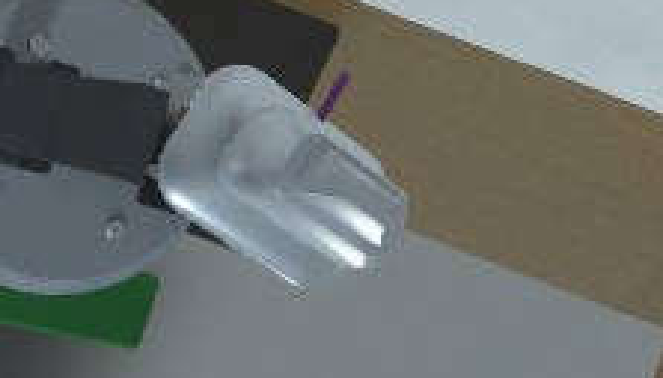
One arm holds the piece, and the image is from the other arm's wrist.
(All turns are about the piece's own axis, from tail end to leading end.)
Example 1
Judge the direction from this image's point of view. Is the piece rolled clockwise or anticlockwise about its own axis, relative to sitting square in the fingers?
clockwise
